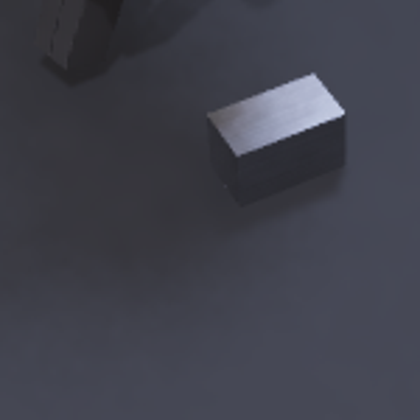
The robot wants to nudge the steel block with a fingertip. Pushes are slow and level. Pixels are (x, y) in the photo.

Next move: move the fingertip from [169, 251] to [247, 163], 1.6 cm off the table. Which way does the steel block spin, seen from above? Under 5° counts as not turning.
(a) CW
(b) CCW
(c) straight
c
